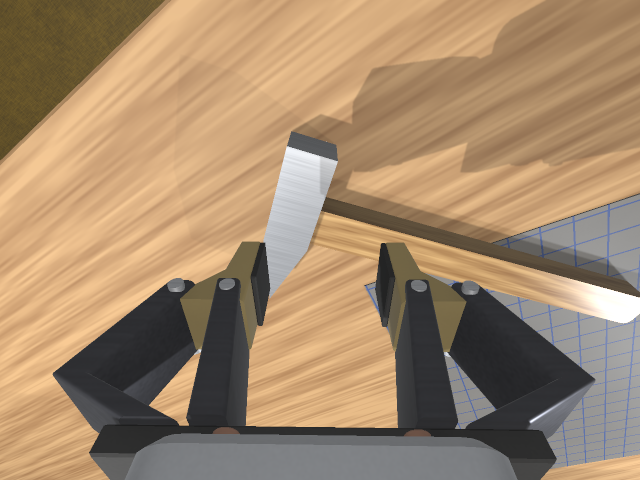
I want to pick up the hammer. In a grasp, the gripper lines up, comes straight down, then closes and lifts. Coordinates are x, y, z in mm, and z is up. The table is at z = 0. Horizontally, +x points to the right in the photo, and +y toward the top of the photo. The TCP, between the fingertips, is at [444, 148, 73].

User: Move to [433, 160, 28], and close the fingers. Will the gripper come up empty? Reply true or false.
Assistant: true

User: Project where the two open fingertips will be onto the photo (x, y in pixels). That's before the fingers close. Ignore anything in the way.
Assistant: [257, 187] and [345, 188]
